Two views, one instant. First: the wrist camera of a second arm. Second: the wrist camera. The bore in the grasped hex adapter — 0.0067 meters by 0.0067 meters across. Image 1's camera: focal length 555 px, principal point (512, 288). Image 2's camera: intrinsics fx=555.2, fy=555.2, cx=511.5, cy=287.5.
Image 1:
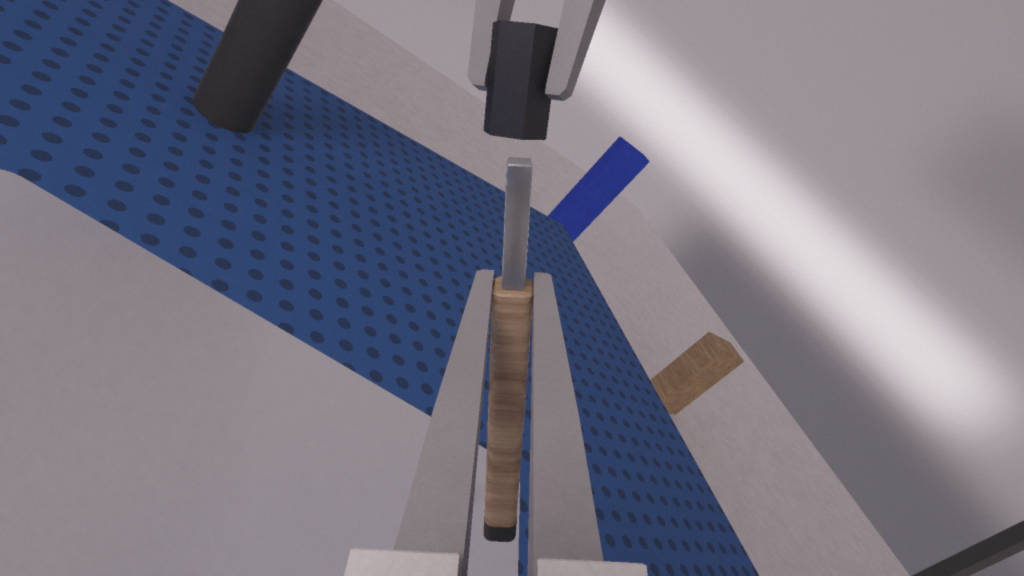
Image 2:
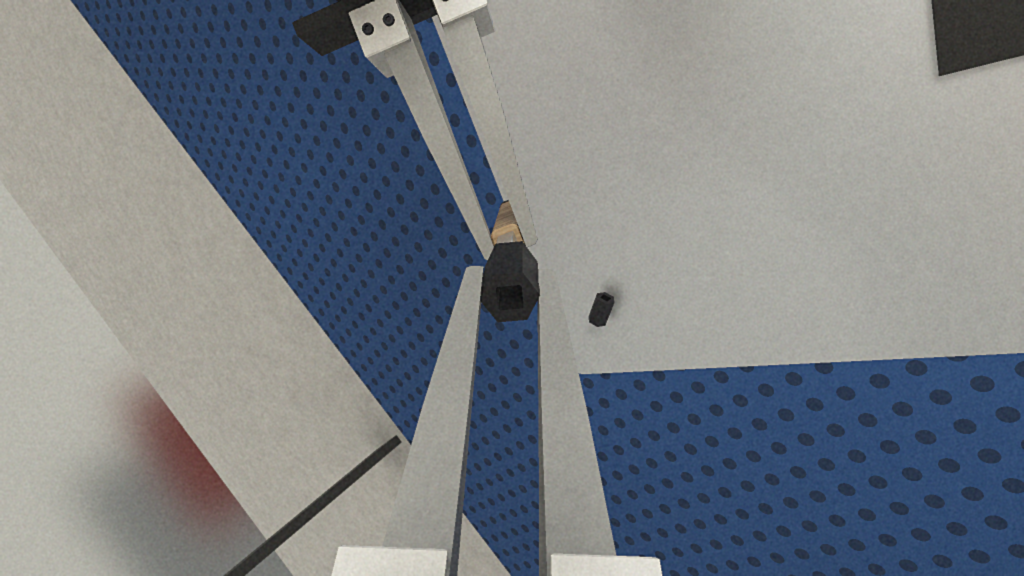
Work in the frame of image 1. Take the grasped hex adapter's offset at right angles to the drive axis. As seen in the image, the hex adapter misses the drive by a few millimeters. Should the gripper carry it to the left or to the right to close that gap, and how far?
To the right, 1.7 mm
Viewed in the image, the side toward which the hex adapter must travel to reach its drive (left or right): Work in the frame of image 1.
Right
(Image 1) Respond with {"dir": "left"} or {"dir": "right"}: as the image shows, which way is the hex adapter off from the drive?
{"dir": "left"}
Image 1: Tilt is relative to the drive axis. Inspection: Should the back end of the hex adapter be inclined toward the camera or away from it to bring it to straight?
The back end should be inclined 9° toward the camera.
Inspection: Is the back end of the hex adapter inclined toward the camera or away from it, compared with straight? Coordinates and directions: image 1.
The back end is inclined 9° away from the camera.
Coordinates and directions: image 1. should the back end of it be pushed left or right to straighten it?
left
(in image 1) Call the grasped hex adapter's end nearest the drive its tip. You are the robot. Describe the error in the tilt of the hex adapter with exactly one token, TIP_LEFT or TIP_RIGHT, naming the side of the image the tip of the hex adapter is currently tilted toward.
TIP_LEFT
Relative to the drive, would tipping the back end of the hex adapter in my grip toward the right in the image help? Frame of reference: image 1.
No
